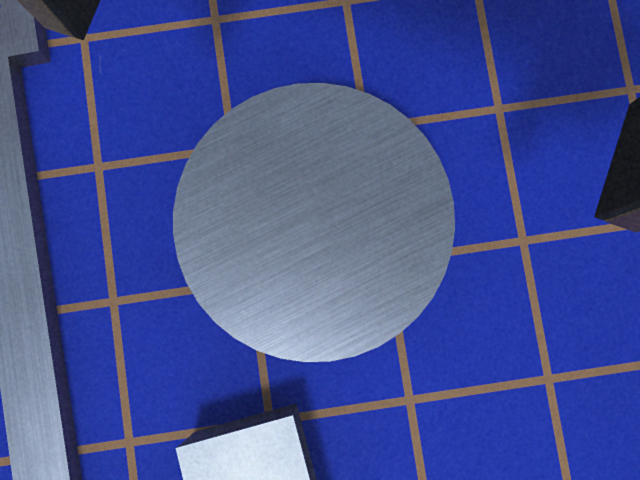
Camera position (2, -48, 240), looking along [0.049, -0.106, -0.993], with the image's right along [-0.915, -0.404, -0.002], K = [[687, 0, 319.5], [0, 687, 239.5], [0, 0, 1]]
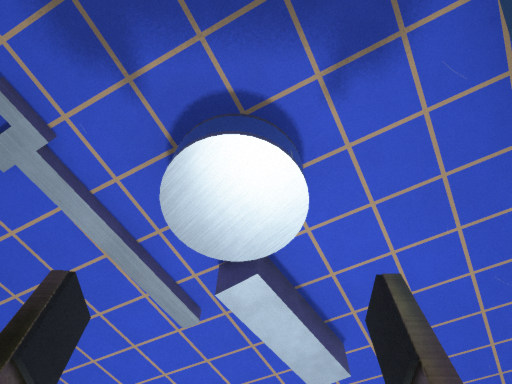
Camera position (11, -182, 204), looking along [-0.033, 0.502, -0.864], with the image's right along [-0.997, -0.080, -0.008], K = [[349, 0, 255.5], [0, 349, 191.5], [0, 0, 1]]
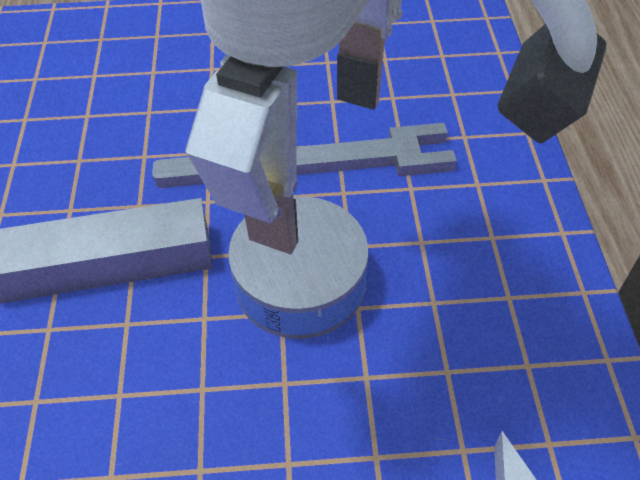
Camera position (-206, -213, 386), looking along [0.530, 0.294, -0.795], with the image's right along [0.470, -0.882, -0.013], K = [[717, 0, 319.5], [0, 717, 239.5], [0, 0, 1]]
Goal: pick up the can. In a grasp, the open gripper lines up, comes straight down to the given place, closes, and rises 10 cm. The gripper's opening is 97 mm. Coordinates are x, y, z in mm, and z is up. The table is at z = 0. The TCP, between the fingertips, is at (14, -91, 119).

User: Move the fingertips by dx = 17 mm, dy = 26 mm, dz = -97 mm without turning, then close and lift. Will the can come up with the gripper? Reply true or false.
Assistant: false

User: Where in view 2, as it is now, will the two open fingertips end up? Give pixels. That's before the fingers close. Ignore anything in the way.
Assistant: (131, 204) and (289, 206)

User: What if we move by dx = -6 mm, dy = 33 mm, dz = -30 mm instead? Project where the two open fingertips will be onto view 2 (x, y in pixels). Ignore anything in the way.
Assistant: (137, 296) and (347, 298)

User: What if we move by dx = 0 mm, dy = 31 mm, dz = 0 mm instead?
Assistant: (97, 351) and (350, 354)

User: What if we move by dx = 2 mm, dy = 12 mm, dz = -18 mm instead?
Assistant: (104, 282) and (346, 284)

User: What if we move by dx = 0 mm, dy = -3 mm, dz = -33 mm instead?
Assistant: (117, 229) and (349, 231)

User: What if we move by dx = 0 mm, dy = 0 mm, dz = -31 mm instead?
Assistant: (116, 238) and (349, 240)

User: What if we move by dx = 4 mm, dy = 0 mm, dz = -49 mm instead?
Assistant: (121, 213) and (332, 215)
